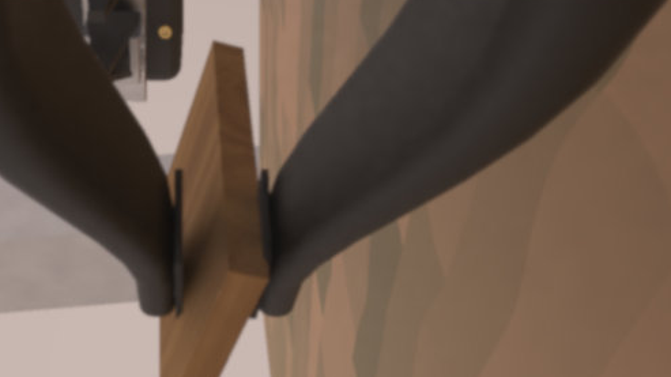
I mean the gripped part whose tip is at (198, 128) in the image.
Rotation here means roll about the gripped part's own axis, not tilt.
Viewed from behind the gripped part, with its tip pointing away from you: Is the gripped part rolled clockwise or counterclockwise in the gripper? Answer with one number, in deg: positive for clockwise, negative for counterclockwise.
15.9
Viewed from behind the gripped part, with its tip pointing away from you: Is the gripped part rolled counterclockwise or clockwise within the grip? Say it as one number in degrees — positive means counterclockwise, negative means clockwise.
-15.9
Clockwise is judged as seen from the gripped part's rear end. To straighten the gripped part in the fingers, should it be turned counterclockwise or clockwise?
counterclockwise
